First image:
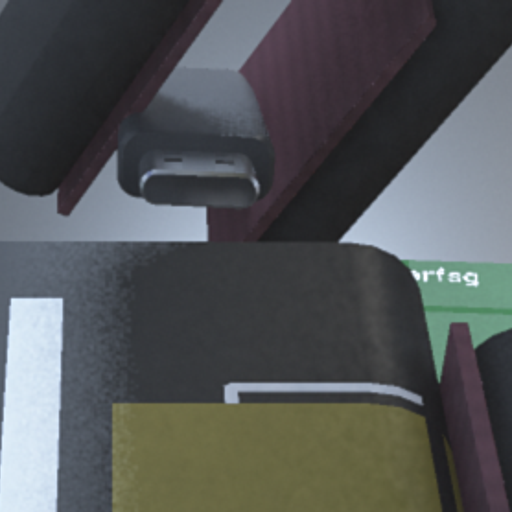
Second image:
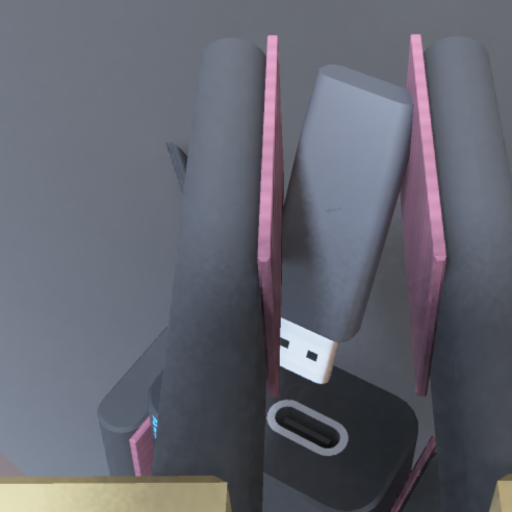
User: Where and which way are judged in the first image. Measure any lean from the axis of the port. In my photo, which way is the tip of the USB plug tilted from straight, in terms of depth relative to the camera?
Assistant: Toward the camera
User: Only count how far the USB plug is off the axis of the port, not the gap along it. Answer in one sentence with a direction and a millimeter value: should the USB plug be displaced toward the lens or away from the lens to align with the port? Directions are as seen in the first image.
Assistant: It should be displaced 2 mm away from the lens.
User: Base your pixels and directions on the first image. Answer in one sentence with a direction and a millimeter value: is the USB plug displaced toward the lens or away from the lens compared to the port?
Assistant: It is displaced 2 mm toward the lens.
